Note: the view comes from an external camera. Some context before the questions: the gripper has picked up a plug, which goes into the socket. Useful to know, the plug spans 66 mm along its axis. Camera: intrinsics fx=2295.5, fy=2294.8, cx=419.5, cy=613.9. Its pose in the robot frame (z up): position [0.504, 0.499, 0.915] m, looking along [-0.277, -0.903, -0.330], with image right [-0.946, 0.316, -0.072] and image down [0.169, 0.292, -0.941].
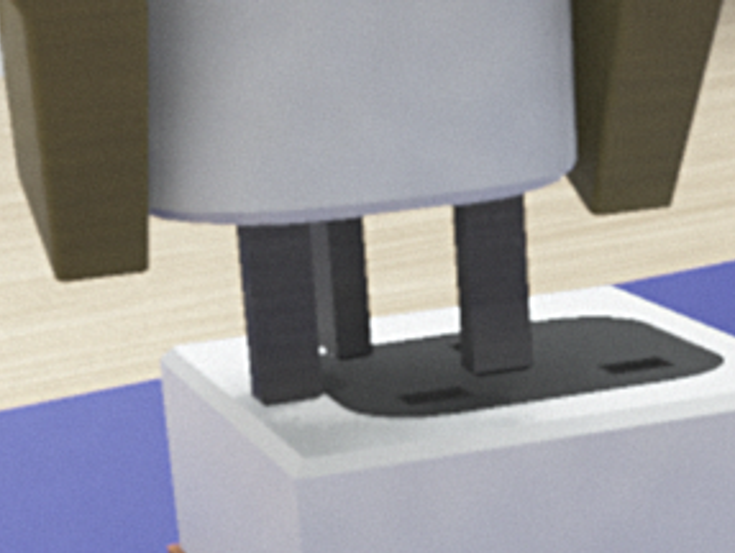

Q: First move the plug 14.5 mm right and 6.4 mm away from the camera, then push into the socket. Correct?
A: Yes. It's already straight, so go ahead.
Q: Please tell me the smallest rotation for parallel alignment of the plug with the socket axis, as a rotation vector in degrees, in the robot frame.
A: [0, 0, 0]
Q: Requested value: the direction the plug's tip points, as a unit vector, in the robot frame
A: [0.01, 0.00, -1.00]
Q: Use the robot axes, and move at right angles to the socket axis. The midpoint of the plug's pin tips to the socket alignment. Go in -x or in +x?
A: -x
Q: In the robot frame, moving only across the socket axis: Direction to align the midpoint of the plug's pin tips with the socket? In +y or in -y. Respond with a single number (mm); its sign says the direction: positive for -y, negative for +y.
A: +1.6
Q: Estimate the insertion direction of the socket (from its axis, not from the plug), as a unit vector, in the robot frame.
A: [0.00, 0.00, -1.00]
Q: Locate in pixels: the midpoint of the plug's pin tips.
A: (365, 366)
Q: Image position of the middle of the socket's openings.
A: (504, 362)
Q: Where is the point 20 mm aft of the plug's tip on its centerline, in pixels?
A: (351, 171)
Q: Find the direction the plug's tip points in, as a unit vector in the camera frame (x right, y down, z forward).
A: [0.07, 0.94, 0.33]
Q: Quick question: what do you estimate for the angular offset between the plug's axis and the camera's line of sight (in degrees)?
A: 77.1°
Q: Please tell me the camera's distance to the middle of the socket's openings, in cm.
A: 24.5 cm
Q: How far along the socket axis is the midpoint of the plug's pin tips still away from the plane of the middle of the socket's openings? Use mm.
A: 2.2 mm
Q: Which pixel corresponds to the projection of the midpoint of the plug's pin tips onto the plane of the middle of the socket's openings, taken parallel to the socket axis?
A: (367, 386)
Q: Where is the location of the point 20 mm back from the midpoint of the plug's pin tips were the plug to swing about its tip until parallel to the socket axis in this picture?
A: (349, 171)
